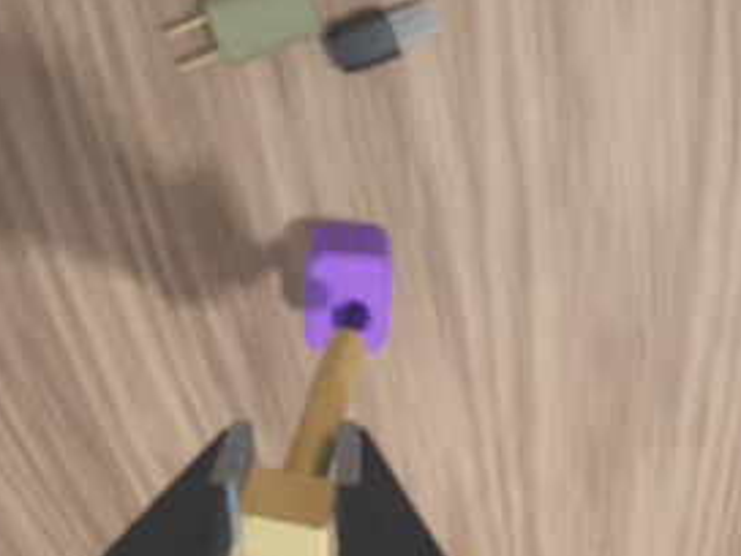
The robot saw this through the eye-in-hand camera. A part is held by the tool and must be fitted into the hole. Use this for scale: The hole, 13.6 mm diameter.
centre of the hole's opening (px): [349, 318]
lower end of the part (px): [347, 344]
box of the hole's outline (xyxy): [330, 301, 369, 335]
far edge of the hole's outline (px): [349, 335]
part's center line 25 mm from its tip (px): [327, 402]
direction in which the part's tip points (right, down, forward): [0.14, -0.73, 0.67]
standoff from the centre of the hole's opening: 0.0308 m
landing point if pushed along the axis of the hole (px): [348, 298]
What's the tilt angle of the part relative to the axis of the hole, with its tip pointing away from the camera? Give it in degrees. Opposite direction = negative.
-11
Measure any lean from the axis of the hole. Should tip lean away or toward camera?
away
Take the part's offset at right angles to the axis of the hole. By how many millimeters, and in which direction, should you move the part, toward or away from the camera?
7.8 mm away from the camera
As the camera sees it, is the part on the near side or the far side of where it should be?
the near side
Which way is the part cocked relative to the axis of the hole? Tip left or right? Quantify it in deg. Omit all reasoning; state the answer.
12° right
